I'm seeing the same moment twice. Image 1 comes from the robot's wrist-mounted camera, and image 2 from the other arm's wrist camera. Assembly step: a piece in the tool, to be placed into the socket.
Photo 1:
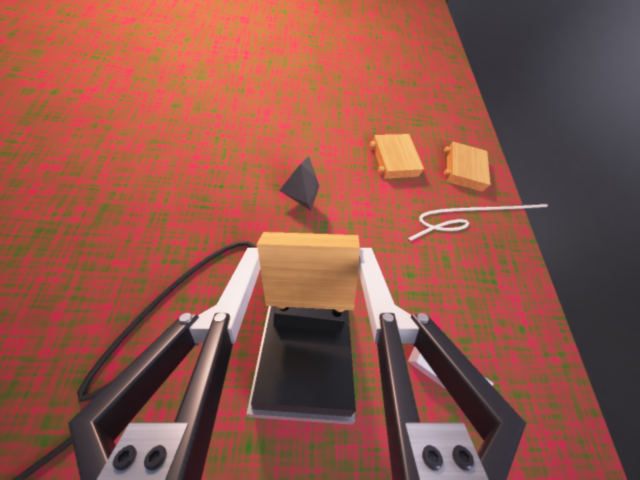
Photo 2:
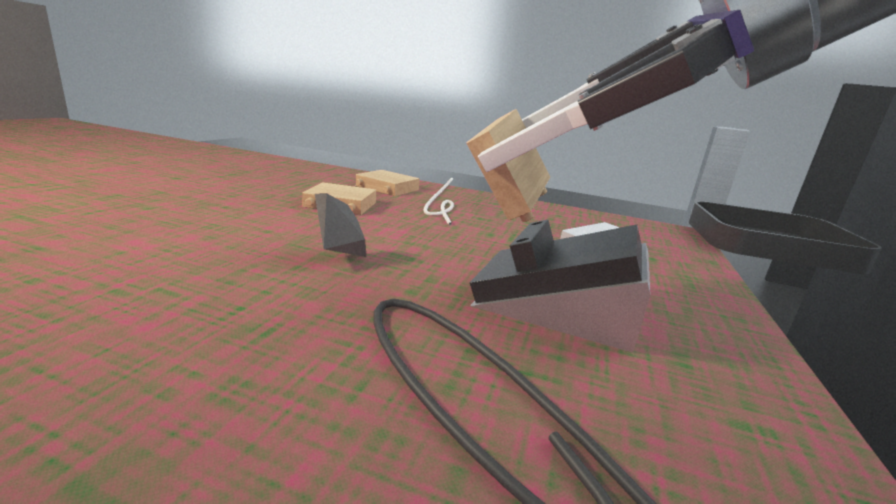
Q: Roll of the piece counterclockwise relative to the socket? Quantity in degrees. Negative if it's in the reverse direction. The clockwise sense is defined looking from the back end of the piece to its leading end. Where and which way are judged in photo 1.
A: -3
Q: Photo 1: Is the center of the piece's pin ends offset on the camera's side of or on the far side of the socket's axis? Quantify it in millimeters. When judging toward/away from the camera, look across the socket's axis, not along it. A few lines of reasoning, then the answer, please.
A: Photo 1: leading end at (310, 307), socket at (310, 309)
Photo 2: leading end at (535, 206), socket at (530, 231)
Let g be the gap along the axis, d the offset away from photo 1's camera, and s the offset to the right in photo 1
s ≈ -0.4 mm
In photo 1 it looks 1.9 mm out along the axis: 0.56 g + 0.83 d = 1.9
In photo 2 it looks 14.6 mm out along the axis: 0.98 g + 0.08 d + 0.18 s = 14.6
Solving: g = 15.6 mm, d = -8.3 mm
So: Camera's side, 8.3 mm
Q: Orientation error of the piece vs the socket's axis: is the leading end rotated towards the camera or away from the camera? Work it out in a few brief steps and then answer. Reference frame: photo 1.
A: If it were straight, the piece would be seen about 34° from end-on
It's seen about 44° from end-on
Its back end leans 44 - 34 = 10° away from the camera, so its leading end points towards the camera
So: Towards
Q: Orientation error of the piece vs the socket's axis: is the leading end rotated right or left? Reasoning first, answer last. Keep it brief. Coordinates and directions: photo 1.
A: Leading end at (310, 307)
50 mm back along its center line: (309, 250)
If it were straight, that would be at (321, 260)
The difference has a component of 14.4 px left
At about 1.6 px/mm, that's 14.4 / 1.6 = 9.0 mm
Its back end leans asin(9.0 / 50) = 10° that way, so its leading end points right
So: Right
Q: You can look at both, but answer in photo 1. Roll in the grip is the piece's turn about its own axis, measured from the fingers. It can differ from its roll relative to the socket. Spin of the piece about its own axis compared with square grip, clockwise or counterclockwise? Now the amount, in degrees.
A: Clockwise, 4 degrees
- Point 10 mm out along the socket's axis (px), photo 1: (312, 302)
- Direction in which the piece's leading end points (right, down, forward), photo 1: [0.00, 0.86, 0.51]
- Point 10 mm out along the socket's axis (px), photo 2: (526, 216)
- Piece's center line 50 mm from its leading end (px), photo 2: (499, 136)
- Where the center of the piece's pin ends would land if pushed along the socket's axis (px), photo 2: (541, 229)
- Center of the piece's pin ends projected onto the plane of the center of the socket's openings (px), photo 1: (308, 318)
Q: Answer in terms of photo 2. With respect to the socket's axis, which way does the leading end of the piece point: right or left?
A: Right
